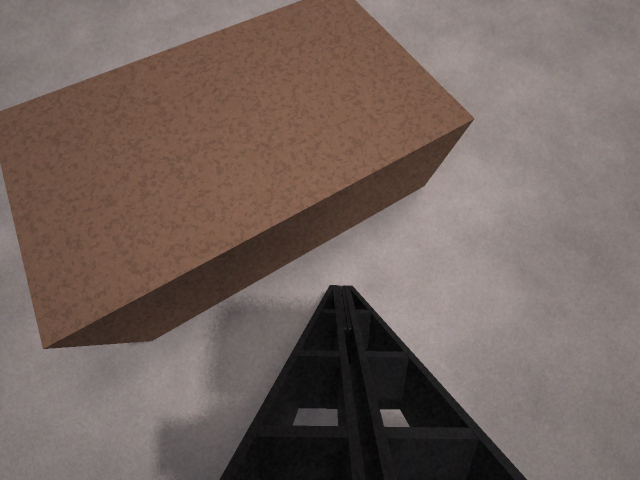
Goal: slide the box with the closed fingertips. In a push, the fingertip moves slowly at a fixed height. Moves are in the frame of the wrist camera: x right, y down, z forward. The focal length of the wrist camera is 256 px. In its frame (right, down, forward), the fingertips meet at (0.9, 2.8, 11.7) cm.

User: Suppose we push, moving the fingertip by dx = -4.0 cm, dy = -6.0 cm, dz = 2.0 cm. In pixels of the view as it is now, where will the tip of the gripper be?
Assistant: (263, 180)

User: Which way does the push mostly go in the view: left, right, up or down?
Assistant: up

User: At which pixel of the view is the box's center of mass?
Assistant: (249, 157)

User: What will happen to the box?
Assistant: It slides along with almost no turn.

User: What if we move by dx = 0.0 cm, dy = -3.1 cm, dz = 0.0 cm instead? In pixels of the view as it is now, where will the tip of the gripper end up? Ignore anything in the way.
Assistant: (340, 233)

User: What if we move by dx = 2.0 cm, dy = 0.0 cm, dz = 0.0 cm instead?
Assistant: (382, 300)
